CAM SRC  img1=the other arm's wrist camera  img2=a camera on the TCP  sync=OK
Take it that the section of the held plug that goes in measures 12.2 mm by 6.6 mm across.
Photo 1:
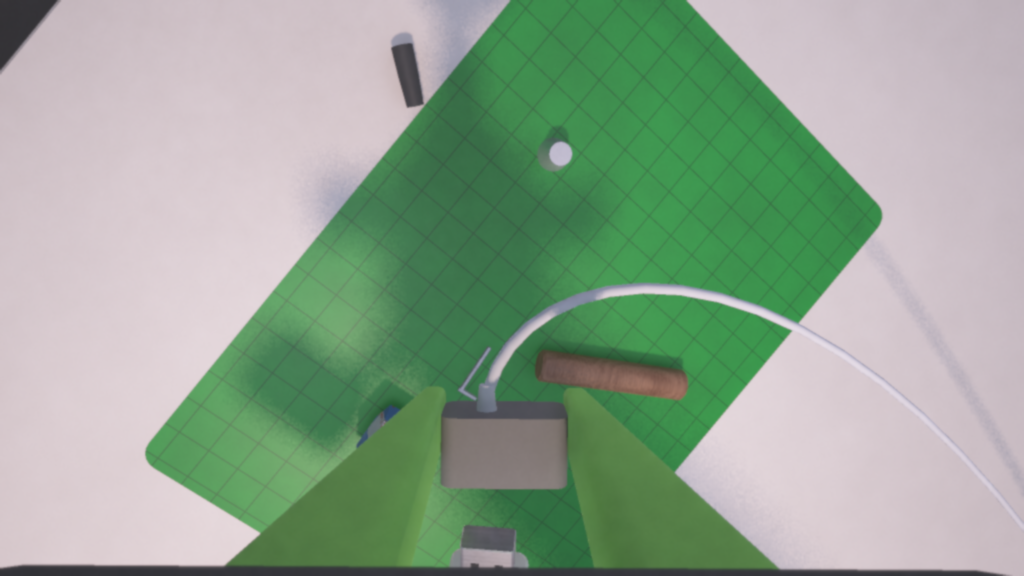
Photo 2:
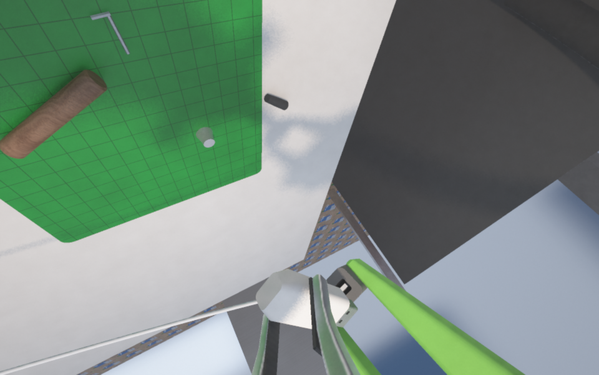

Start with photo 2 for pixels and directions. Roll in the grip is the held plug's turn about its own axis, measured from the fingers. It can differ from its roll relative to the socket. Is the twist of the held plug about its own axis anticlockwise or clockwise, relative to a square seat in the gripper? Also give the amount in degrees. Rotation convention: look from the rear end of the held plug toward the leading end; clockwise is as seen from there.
13 deg anticlockwise
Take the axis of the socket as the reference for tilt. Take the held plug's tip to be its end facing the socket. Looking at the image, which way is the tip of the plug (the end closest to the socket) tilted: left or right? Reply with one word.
right
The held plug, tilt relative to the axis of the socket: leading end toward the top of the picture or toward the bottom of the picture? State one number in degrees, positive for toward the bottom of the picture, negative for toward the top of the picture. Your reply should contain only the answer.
20
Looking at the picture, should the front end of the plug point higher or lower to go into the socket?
higher
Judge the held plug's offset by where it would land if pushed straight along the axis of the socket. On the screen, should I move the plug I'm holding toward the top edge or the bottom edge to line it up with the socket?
top
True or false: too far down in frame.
True
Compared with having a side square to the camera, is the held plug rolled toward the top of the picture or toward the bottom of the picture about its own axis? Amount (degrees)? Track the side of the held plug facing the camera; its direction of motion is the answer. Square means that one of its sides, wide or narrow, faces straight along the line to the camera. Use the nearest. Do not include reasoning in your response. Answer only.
34 deg down
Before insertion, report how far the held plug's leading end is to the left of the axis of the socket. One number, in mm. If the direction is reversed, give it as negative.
-6.5
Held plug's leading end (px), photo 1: (488, 538)
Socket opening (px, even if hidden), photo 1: (485, 476)
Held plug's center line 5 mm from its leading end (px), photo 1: (488, 552)
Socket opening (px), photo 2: (339, 291)
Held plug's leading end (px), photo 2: (346, 313)
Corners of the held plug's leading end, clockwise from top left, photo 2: (350, 298), (358, 309), (342, 328), (335, 317)
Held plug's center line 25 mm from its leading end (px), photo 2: (313, 304)
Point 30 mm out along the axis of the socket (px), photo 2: (320, 305)
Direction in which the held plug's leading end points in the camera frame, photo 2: [0.66, 0.42, 0.62]
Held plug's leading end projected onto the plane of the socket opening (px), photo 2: (352, 307)
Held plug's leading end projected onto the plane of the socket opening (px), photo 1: (488, 491)
